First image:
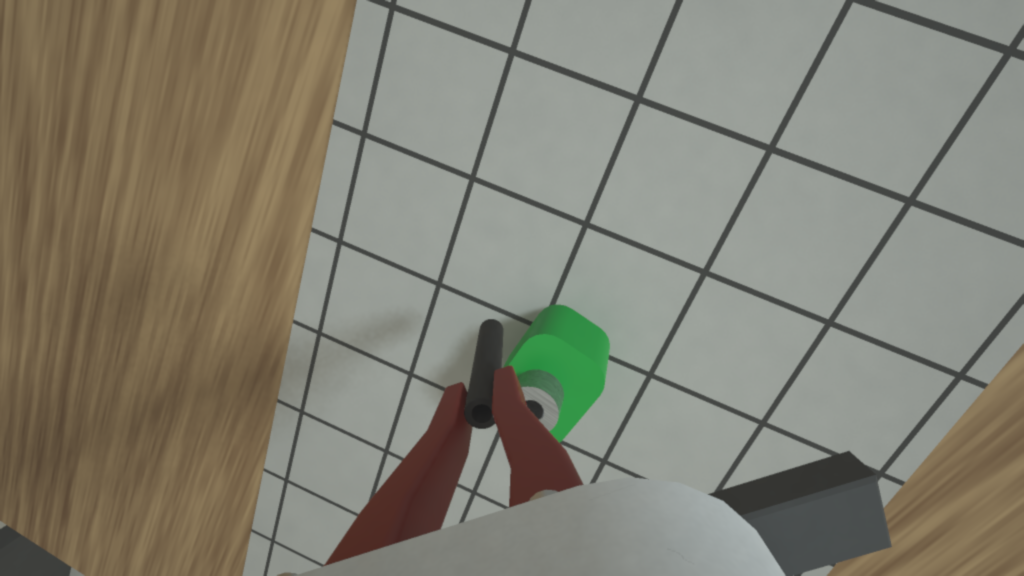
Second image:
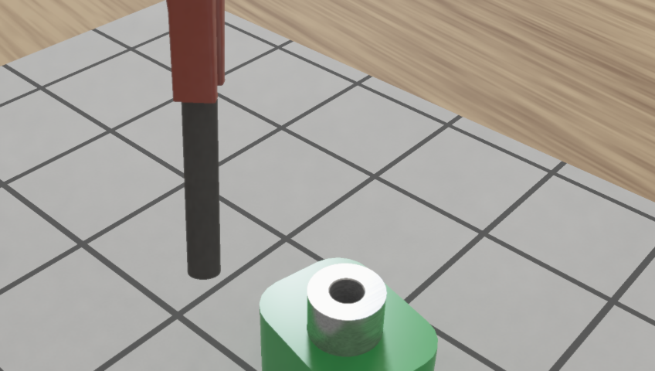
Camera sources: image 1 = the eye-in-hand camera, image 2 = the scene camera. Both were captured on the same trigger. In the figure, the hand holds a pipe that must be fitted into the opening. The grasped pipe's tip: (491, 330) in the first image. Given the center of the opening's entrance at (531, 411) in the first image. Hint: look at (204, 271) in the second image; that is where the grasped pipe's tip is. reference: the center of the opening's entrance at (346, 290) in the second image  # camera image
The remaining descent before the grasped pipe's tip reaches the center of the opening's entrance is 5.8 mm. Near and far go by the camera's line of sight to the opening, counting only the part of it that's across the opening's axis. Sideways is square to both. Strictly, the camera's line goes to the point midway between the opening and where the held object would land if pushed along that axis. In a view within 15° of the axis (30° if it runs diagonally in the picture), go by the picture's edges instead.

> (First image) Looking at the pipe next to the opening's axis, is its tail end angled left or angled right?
right
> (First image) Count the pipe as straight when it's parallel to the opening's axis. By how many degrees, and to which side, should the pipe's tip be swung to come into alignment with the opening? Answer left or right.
10 degrees, right
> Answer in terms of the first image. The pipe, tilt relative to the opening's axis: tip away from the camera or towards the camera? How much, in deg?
away, 10 degrees
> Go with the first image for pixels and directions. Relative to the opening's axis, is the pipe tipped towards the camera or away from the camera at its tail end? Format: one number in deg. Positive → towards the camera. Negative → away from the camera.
+10
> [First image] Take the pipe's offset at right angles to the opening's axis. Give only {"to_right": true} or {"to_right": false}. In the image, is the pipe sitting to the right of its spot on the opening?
{"to_right": false}
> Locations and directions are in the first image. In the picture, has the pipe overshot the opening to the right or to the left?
It has overshot to the left.
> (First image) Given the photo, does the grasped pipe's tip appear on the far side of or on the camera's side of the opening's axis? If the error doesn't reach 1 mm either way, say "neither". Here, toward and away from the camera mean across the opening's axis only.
camera's side
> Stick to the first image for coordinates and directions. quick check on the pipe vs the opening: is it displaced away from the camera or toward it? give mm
toward the camera, 25.8 mm
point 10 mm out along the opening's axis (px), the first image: (525, 426)
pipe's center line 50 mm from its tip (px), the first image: (483, 395)
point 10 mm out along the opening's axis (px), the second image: (348, 262)
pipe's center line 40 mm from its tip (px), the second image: (200, 121)
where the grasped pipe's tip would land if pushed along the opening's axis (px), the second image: (205, 288)
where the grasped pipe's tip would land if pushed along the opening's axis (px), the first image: (495, 323)
